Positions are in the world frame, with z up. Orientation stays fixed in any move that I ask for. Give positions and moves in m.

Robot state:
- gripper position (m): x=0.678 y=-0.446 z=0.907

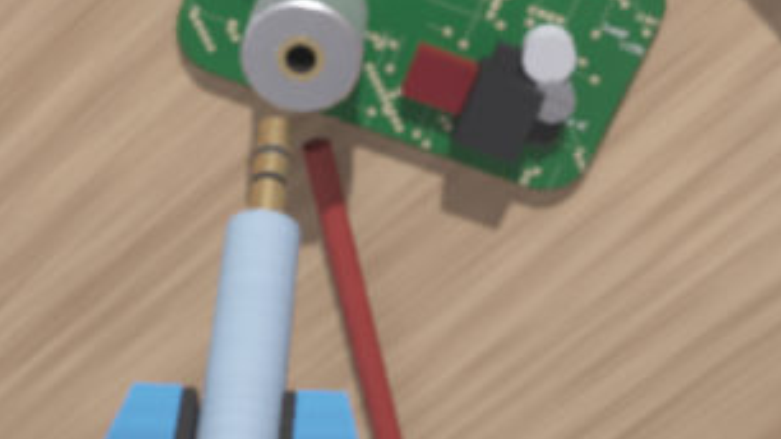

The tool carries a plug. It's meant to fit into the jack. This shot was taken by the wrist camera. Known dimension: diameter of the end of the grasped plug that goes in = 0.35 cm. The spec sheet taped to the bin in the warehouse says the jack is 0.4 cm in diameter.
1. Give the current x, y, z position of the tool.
x=0.678 y=-0.446 z=0.907
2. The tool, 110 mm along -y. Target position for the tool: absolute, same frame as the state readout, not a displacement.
x=0.678 y=-0.556 z=0.907
